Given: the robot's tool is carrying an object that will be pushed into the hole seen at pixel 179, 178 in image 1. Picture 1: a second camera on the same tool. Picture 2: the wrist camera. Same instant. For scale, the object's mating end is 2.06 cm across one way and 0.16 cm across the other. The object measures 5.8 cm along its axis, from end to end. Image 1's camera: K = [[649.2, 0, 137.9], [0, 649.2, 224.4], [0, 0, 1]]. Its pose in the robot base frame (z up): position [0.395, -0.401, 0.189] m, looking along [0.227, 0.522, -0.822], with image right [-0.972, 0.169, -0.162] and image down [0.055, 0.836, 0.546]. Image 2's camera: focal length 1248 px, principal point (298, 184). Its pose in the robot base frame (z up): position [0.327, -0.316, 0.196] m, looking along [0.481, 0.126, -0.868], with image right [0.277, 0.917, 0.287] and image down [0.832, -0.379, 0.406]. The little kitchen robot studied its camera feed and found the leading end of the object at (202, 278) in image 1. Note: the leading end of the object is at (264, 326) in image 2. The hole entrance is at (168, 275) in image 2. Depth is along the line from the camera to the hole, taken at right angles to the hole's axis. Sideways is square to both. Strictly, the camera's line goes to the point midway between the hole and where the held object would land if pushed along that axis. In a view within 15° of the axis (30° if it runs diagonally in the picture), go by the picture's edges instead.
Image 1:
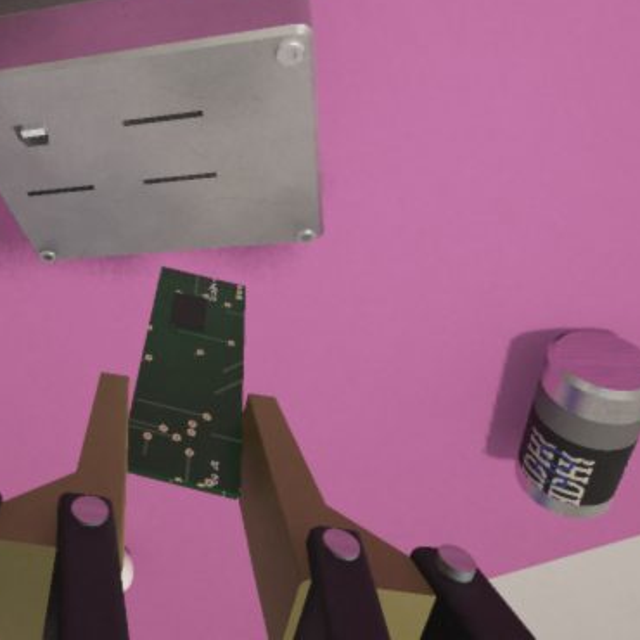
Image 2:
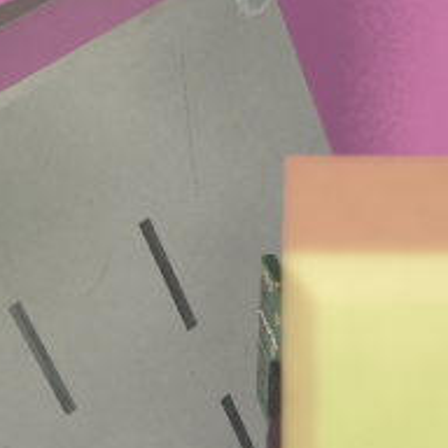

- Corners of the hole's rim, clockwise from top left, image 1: (142, 179), (216, 172), (217, 177), (144, 184)
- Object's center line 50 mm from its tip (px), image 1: (182, 445)
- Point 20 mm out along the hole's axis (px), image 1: (175, 234)
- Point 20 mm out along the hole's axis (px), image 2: (236, 320)
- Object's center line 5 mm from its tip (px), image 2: (273, 347)
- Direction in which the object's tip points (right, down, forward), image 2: [-0.25, -0.41, 0.88]
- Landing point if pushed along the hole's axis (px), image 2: (135, 242)
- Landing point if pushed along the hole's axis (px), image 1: (206, 169)
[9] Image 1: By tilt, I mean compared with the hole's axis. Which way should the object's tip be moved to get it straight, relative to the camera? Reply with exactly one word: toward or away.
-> toward
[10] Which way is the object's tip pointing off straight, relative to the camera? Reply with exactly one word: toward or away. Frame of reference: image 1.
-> away
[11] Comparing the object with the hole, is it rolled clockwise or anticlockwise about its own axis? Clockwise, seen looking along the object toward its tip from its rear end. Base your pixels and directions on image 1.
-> Clockwise
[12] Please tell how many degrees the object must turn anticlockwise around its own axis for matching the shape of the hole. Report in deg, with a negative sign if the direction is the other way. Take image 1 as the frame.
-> +21.9
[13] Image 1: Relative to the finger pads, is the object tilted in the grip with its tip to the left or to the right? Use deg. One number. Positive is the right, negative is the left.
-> +6.6
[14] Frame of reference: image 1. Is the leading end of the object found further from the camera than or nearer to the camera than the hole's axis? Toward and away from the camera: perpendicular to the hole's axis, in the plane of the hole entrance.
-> Nearer
